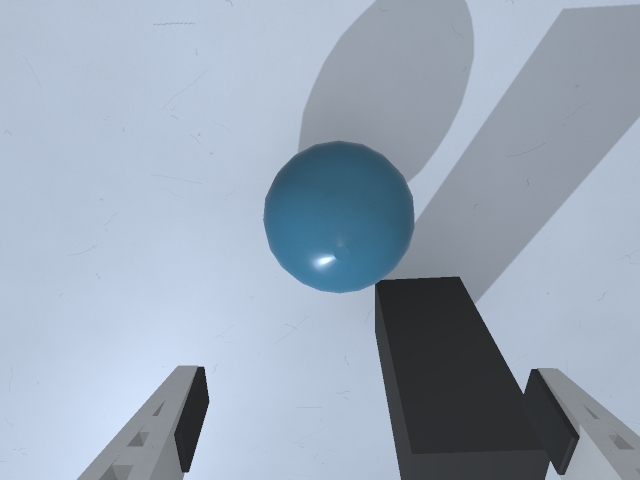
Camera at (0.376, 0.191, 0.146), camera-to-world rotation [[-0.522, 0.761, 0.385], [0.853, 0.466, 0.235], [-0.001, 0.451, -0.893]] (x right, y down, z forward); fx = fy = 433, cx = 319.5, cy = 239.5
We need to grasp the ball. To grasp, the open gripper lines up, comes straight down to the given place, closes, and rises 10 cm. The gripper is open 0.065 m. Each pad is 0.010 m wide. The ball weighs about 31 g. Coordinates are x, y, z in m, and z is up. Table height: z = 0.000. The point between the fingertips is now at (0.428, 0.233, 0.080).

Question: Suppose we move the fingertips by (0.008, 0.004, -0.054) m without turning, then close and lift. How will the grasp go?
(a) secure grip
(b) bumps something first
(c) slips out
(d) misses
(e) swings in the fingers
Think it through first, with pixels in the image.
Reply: Open fingertips: (245, 280) and (446, 281)
Their height above the table: 0.027 m
Way in: clear.
The fingers overlap it by 0.013 m from their tips.
They meet a corner or a slope.
That's too steep for friction to hold.
Answer: c

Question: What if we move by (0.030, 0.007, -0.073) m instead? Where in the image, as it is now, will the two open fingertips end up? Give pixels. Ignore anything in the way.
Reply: (234, 297) and (403, 299)

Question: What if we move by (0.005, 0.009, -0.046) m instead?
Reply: (261, 294) and (472, 296)

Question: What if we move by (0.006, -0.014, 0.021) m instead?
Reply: (79, 472) and (489, 474)

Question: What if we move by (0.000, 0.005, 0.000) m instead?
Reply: (229, 393) and (542, 395)

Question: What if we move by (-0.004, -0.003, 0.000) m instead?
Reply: (203, 365) and (529, 368)

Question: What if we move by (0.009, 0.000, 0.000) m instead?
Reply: (190, 408) and (495, 410)

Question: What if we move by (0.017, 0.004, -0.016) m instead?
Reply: (206, 385) and (461, 387)
